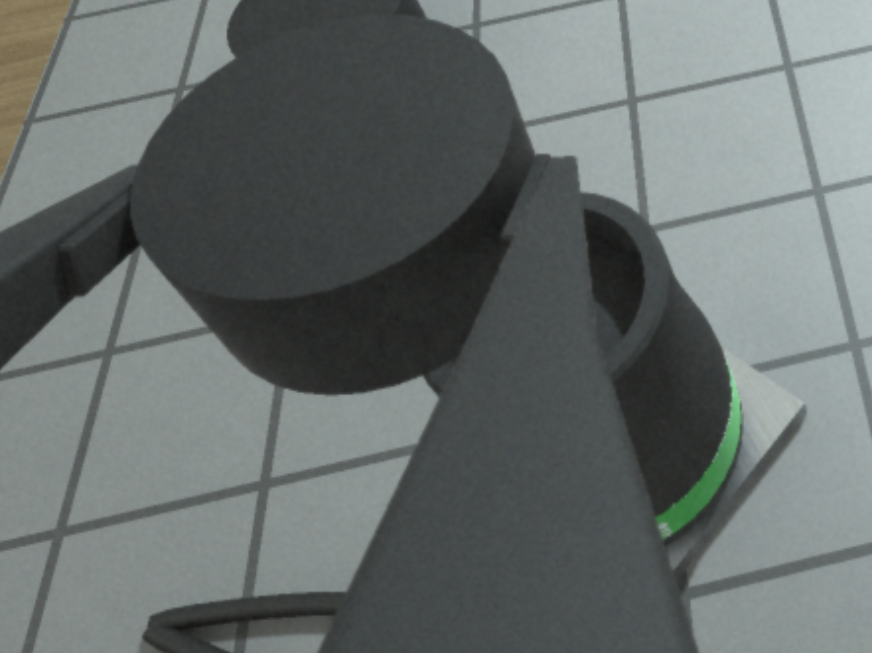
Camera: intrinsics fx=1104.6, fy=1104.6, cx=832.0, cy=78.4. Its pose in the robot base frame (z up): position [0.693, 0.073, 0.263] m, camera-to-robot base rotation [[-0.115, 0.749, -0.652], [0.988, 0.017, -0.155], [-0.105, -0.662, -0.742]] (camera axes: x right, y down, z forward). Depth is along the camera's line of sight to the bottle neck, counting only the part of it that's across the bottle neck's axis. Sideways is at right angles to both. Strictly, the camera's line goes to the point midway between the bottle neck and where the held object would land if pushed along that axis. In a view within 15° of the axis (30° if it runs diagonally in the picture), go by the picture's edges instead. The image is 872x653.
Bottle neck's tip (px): (539, 294)
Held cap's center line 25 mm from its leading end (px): (335, 153)
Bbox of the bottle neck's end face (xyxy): [415, 192, 662, 412]
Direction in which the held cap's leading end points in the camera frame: [0.04, 0.68, 0.73]
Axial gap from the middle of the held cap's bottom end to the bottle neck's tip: 3.4 cm
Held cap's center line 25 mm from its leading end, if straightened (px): (323, 157)
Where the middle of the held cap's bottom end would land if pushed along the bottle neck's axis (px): (457, 339)
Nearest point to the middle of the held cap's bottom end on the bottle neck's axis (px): (481, 195)
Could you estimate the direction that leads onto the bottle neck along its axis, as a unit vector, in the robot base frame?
[0.00, 0.00, -1.00]
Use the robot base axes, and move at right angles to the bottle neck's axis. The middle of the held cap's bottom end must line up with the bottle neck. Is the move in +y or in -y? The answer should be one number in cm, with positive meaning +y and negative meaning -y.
+1.4
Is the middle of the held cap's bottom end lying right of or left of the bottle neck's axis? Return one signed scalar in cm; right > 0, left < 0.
-1.8
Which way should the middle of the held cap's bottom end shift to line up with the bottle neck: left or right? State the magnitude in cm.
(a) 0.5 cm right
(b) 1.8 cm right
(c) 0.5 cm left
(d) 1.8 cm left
b
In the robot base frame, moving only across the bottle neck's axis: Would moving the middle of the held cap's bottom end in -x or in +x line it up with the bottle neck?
-x
